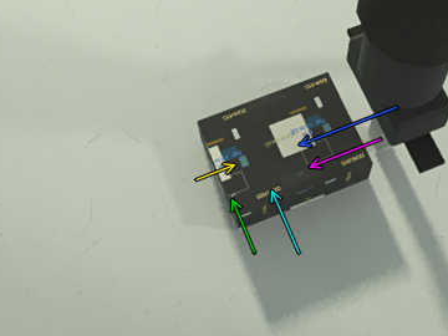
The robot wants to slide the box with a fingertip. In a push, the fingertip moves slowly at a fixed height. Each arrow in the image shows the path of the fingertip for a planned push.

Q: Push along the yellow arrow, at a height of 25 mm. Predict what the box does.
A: It slides along with almost no turn.
